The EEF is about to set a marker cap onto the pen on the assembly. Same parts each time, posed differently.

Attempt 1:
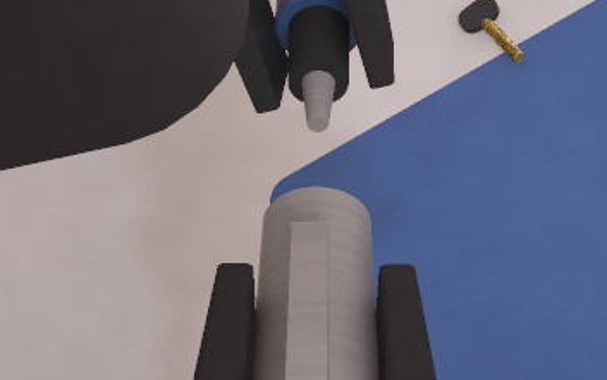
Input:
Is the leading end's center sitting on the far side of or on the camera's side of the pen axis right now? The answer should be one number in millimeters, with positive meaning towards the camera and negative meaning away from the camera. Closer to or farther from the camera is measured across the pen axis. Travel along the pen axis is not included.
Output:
0.0
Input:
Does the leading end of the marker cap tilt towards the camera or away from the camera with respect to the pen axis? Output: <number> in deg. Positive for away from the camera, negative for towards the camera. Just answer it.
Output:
0
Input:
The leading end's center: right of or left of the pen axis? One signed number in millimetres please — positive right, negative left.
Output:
0.0
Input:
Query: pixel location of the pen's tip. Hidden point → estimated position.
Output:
(317, 124)

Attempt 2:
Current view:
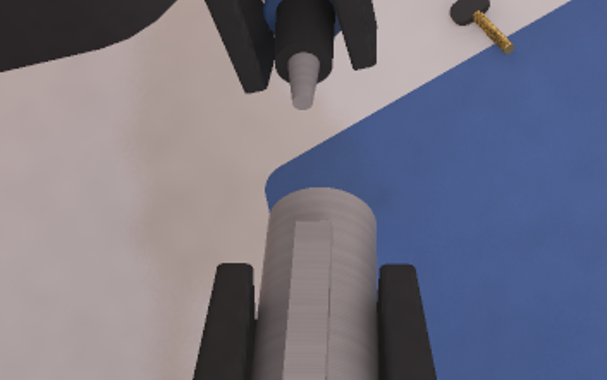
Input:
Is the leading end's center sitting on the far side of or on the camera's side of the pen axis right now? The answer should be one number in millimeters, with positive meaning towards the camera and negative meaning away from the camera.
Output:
2.3
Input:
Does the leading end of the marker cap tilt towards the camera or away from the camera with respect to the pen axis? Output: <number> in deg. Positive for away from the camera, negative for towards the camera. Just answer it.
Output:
1
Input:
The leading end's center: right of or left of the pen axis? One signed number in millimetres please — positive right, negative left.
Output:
3.9
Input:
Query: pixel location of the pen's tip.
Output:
(302, 102)

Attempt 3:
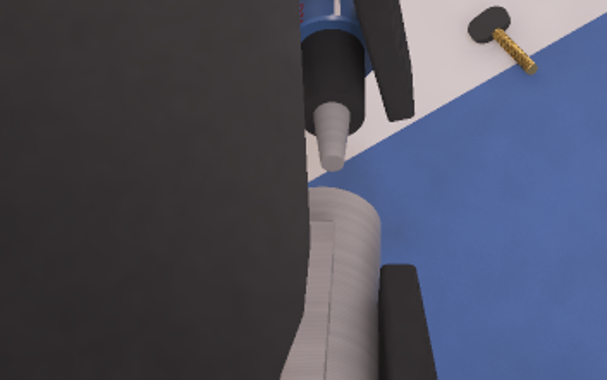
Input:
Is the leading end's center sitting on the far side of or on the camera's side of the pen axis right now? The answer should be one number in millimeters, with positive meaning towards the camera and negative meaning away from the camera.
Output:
-4.5
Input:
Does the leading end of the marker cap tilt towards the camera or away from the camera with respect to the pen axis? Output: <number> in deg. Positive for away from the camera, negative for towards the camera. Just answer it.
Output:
0
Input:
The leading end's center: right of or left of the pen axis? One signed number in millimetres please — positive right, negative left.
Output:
-0.9
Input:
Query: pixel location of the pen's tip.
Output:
(332, 163)

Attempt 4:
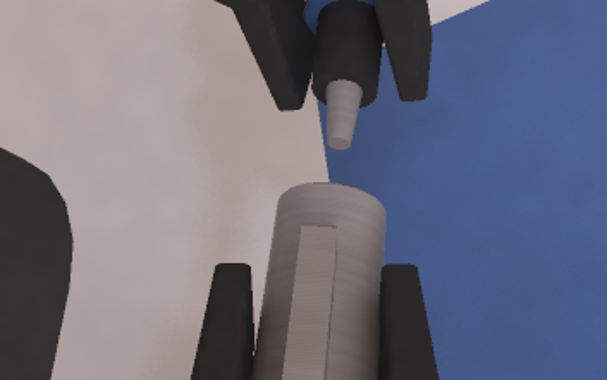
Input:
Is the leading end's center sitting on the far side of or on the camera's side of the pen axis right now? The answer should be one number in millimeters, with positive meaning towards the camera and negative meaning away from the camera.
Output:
0.0
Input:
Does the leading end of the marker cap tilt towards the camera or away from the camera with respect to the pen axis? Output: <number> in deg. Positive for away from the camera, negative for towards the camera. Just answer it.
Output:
0
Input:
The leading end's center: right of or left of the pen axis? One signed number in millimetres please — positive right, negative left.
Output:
-0.1
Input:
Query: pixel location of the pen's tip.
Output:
(338, 143)

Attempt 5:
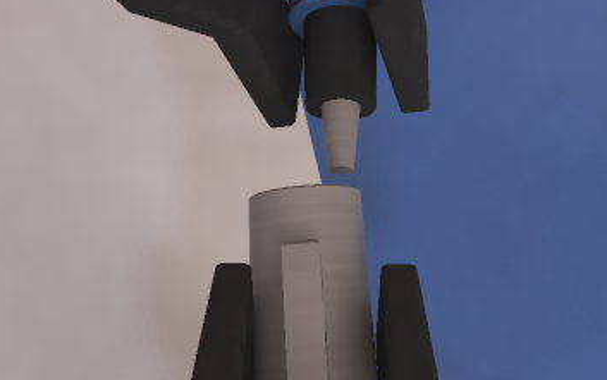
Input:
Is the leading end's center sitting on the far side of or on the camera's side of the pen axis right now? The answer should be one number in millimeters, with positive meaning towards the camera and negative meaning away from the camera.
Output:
0.1
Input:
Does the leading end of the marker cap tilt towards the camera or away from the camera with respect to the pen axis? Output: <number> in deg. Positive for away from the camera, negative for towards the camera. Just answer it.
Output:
-9
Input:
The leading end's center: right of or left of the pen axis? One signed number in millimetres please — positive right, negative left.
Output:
-5.7
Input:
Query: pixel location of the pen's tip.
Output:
(341, 170)

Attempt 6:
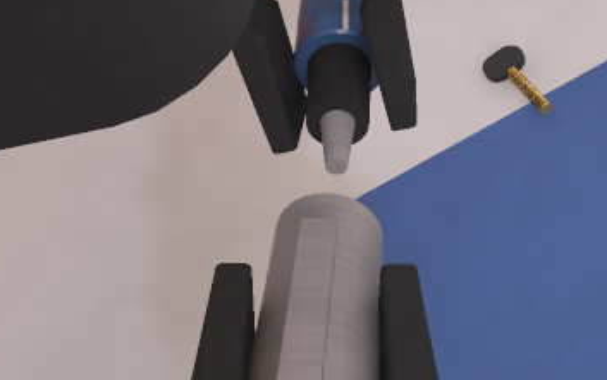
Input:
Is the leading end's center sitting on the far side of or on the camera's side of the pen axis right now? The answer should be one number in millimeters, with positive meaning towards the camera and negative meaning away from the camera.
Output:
-1.3
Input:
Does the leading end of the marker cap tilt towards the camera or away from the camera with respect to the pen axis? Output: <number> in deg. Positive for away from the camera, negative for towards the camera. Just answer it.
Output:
5
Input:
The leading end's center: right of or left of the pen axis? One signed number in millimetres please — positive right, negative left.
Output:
-0.8
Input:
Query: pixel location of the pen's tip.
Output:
(336, 166)

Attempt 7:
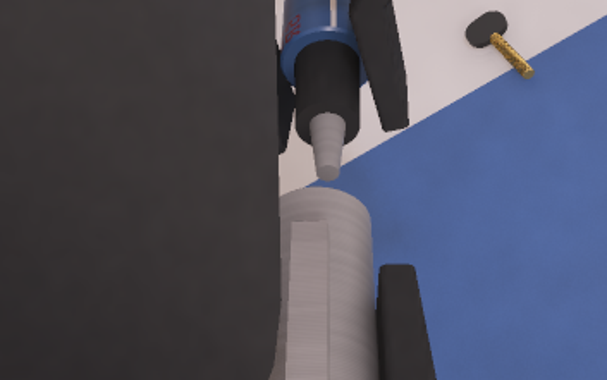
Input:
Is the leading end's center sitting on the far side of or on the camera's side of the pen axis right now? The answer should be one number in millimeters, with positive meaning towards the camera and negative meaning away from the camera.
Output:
-0.8
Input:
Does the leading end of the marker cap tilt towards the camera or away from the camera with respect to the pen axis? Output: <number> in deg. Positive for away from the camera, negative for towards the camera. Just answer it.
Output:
0
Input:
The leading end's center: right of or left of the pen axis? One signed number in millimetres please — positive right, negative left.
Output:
-1.8
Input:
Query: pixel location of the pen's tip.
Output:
(327, 173)

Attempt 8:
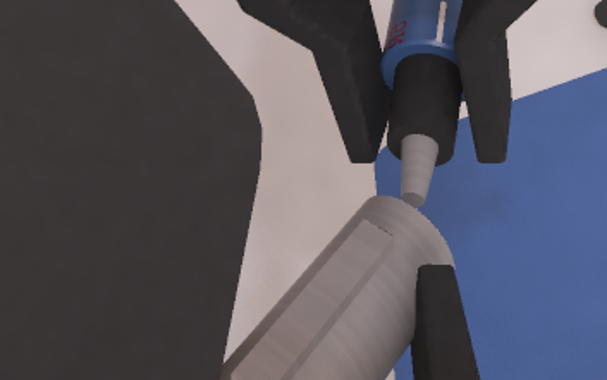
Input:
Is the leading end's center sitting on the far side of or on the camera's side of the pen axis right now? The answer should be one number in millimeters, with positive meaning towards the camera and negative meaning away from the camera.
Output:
-0.2
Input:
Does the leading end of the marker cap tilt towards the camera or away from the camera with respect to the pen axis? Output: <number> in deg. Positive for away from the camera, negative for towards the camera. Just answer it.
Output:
6
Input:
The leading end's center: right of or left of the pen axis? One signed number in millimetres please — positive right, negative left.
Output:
0.0
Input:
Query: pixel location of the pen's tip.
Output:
(412, 199)
